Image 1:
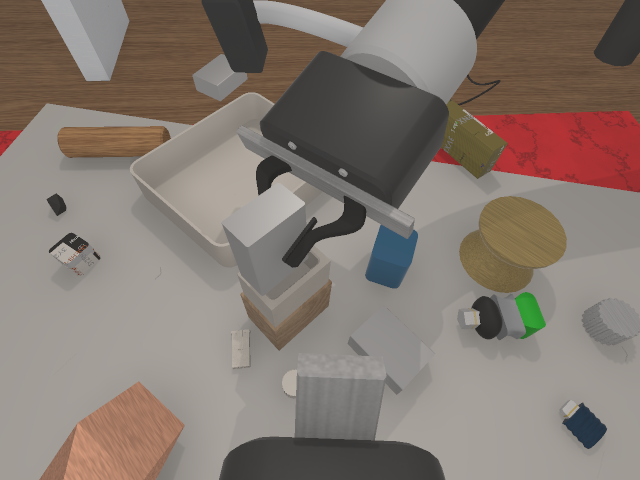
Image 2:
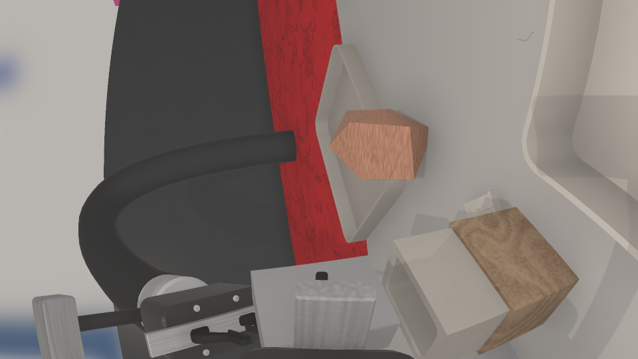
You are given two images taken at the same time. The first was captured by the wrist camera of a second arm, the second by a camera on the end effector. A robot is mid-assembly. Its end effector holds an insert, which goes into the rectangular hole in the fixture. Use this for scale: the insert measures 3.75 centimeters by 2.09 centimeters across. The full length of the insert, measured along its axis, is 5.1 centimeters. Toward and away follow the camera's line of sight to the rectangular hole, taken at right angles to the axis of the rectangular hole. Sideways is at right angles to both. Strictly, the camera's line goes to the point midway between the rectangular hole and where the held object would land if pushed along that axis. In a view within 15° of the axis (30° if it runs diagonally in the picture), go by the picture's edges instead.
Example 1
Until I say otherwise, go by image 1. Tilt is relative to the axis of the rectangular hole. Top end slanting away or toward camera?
away
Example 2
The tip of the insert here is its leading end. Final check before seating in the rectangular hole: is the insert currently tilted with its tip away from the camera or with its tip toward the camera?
It is tilted with its tip 2° toward the camera.
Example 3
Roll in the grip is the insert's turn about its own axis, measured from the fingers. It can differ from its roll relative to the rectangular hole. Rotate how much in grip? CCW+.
+8°
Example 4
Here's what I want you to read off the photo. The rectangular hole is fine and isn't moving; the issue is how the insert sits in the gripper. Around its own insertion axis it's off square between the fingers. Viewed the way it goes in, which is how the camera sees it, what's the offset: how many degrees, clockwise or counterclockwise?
8 degrees clockwise
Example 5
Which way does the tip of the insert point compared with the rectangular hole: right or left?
Right
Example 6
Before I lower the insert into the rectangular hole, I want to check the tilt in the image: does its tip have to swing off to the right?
No
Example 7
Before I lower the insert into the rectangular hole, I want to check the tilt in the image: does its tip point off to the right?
Yes
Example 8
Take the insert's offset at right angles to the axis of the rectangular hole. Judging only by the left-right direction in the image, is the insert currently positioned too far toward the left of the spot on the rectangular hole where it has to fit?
Yes
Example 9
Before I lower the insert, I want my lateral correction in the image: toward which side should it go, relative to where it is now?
The right.
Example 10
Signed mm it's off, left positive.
6 mm
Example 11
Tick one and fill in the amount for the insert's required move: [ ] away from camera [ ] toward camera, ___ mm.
Away from camera, 5 mm
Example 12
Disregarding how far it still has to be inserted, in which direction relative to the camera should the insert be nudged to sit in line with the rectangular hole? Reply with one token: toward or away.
away
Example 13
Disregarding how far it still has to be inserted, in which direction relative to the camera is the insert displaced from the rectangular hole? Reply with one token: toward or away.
toward
